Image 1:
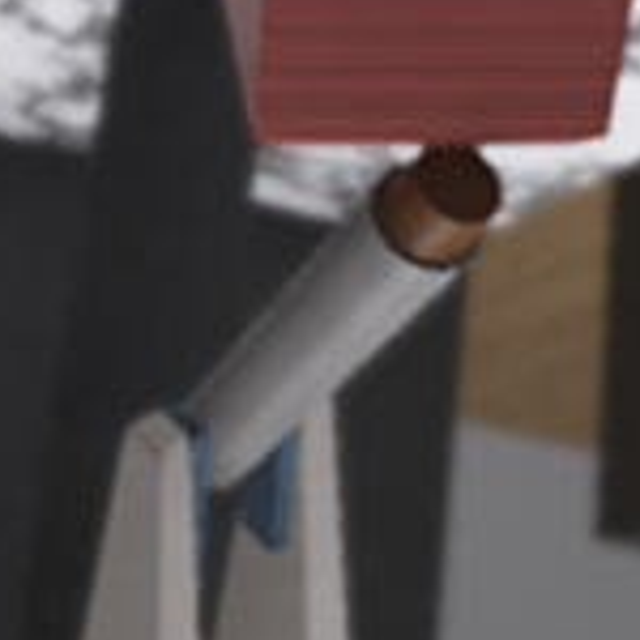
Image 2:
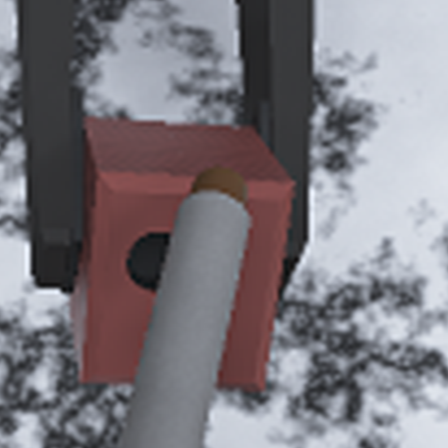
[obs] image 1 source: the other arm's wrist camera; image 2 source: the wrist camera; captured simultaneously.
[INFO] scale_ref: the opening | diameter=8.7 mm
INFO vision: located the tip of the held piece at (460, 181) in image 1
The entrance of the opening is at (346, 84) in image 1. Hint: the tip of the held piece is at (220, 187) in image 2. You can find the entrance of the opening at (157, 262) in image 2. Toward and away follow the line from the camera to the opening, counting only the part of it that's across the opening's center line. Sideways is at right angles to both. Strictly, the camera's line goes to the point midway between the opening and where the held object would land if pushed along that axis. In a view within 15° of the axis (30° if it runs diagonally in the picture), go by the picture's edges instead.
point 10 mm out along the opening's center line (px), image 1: (337, 186)
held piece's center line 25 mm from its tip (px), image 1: (340, 307)
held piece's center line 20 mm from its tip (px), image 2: (195, 294)
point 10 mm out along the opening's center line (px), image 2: (165, 285)
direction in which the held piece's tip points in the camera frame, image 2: [0.21, -0.82, 0.54]
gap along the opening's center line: 2 mm
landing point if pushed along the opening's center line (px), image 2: (218, 183)
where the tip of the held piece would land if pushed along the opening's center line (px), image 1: (463, 159)
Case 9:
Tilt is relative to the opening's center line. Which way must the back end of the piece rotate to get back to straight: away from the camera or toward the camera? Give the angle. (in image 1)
Toward the camera, 26°
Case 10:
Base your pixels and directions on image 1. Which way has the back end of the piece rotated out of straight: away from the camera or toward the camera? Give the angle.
Away from the camera, 26°
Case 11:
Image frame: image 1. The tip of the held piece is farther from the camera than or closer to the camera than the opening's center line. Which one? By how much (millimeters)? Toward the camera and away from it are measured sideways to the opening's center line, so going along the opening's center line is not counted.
9 mm closer
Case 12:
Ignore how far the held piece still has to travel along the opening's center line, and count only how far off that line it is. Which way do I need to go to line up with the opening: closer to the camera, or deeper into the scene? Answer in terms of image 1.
Deeper into the scene.
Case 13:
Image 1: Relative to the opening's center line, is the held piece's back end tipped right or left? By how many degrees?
20° left
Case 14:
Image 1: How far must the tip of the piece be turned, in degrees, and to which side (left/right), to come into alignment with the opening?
20 degrees, left
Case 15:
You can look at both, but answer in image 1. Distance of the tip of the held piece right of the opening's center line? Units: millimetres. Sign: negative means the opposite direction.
10
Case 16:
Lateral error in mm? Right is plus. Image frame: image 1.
10 mm
